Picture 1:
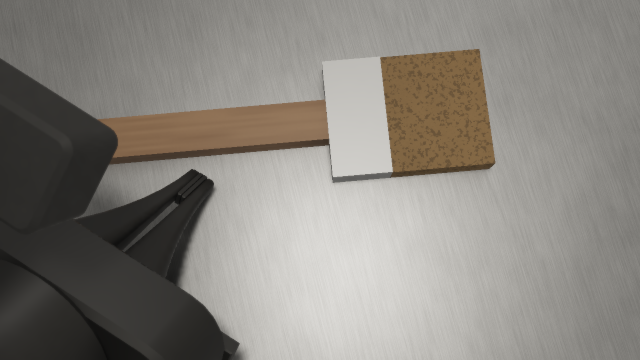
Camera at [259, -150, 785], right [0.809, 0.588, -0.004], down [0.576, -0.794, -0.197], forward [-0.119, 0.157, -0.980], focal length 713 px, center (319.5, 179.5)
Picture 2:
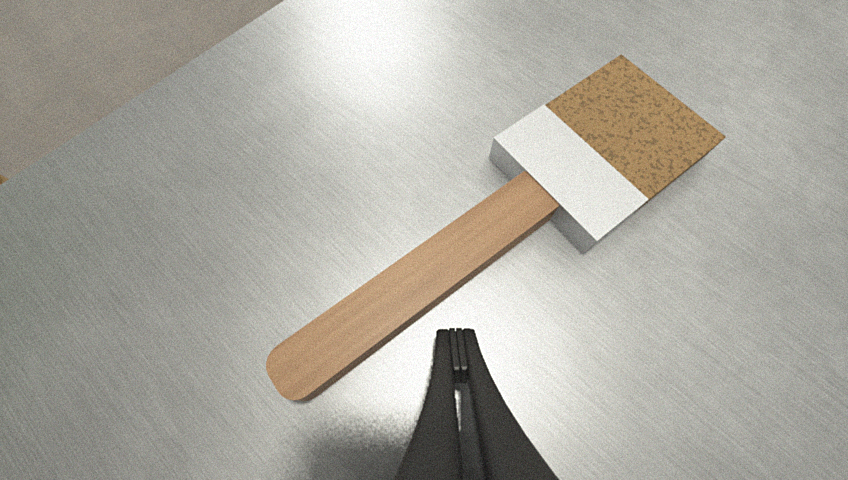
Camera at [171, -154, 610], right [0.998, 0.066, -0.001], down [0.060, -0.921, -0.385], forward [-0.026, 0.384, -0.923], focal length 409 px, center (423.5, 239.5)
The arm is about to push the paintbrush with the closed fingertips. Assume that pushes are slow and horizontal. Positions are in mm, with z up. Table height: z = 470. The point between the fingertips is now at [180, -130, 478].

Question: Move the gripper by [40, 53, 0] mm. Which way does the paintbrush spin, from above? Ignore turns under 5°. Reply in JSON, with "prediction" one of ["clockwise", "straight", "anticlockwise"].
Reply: {"prediction": "straight"}

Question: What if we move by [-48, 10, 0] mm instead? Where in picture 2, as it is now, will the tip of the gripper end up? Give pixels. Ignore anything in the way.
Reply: [312, 294]
